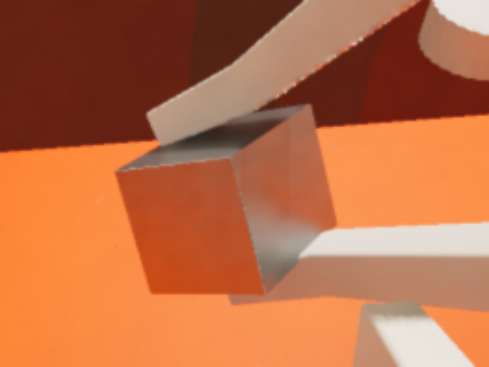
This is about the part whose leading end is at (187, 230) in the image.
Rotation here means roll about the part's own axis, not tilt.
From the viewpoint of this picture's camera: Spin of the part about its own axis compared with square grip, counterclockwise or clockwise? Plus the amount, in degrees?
Clockwise, 11°
